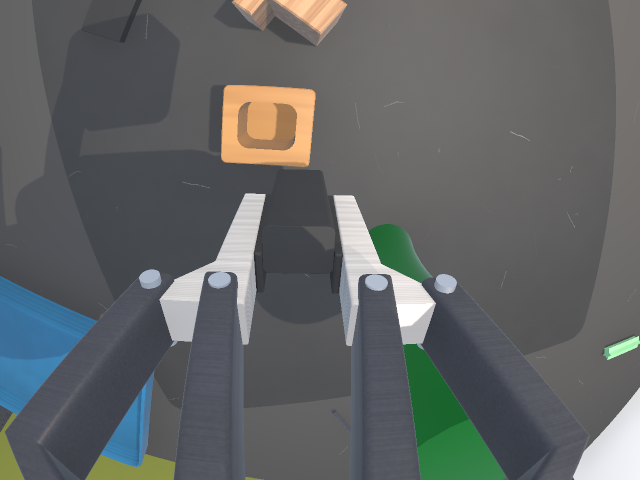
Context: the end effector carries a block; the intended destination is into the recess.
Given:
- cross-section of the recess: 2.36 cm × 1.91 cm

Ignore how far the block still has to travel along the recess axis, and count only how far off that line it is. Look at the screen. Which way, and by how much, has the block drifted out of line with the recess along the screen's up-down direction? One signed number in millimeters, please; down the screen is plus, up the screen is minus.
+21 mm

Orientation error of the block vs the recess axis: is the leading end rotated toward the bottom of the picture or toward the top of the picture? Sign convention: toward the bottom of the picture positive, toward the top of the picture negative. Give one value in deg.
-0.8

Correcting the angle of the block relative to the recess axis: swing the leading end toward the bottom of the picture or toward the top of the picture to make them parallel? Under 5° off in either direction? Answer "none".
none

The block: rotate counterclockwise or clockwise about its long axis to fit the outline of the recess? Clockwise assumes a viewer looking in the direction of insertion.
Clockwise

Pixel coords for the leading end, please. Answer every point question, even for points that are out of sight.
[300, 185]

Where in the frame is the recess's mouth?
[266, 126]

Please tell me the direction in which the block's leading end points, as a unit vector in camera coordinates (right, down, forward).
[-0.04, -0.42, 0.91]

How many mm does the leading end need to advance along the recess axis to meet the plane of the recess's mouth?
Unclear from nearly end-on: probably 6 to 22 mm. A side view would settle it.

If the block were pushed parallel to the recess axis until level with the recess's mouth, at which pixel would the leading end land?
[300, 175]

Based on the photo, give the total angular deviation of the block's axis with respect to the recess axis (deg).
0.8
